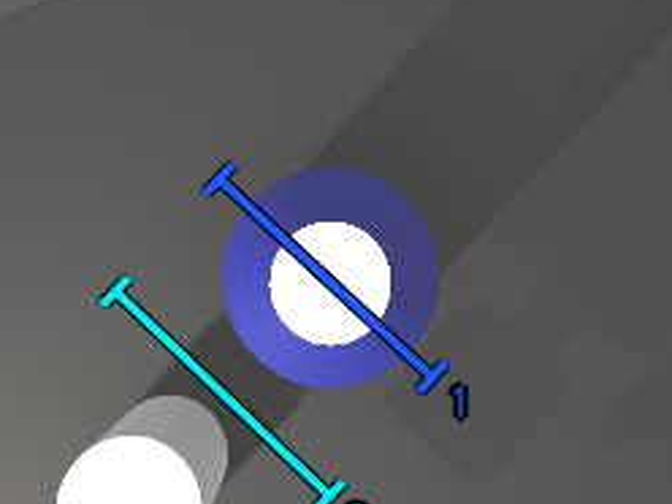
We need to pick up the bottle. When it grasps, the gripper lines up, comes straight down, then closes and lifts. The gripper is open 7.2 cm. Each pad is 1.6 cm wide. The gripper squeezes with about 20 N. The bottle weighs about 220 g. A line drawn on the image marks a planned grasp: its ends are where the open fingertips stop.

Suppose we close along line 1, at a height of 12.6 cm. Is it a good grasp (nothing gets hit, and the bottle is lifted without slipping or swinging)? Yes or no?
Yes
